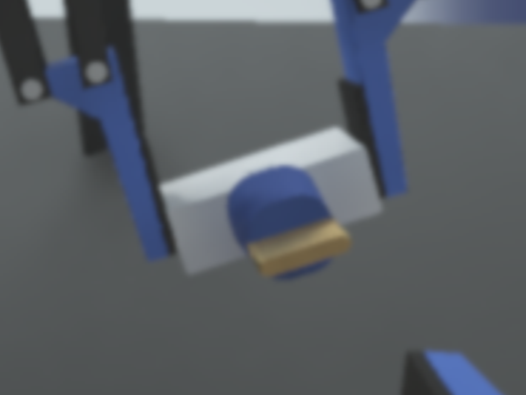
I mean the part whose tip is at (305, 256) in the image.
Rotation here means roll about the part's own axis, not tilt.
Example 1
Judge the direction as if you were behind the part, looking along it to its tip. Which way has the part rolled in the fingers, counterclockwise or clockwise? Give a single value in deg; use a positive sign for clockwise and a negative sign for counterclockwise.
3
